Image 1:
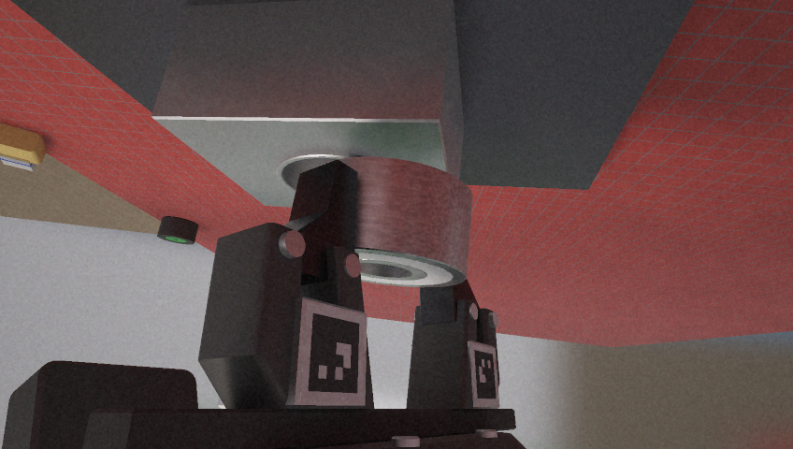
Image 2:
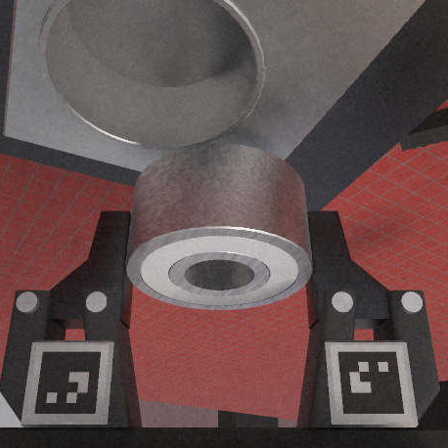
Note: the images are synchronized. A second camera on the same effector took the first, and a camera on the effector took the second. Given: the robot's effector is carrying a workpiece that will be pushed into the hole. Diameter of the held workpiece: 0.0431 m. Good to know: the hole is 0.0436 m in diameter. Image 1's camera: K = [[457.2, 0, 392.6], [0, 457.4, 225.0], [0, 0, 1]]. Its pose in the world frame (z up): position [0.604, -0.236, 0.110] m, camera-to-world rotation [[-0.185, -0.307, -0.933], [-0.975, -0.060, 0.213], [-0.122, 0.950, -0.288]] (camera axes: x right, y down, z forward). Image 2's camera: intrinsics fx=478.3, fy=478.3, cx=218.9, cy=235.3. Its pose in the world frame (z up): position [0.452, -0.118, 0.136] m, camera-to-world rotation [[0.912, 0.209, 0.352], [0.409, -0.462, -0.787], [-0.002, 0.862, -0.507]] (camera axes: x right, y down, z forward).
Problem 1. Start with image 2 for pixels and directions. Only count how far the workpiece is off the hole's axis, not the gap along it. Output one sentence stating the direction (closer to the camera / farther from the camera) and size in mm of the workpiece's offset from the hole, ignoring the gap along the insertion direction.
The workpiece is 28 mm farther from the camera.

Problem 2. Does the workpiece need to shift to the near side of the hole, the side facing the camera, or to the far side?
near
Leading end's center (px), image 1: (391, 192)
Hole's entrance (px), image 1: (347, 187)
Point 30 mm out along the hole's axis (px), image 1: (333, 275)
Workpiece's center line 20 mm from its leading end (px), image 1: (381, 265)
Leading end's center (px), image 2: (219, 200)
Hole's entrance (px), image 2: (154, 78)
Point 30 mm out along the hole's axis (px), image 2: (142, 193)
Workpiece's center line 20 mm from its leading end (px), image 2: (219, 270)
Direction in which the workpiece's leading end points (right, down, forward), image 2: [0.00, -0.86, 0.51]
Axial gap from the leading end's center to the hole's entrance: 11 mm
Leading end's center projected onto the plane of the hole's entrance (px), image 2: (219, 166)
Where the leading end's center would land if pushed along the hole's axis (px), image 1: (396, 155)
